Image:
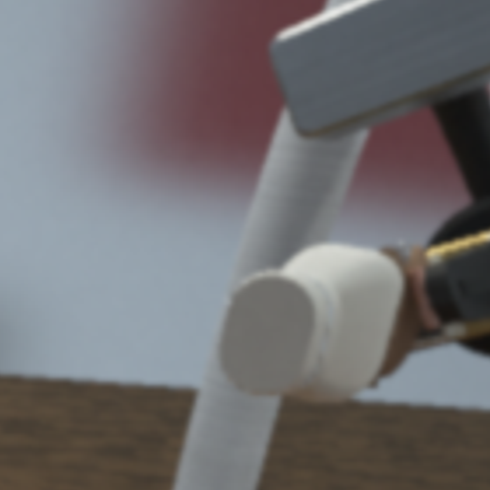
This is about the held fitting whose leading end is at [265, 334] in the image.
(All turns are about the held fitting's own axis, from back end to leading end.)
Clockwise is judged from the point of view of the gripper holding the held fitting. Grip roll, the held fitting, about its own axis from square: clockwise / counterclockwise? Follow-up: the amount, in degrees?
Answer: 29° counterclockwise

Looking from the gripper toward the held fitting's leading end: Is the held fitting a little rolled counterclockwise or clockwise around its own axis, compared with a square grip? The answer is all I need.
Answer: Counterclockwise

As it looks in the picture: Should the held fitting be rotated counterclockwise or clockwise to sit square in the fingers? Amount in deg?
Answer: 29° counterclockwise
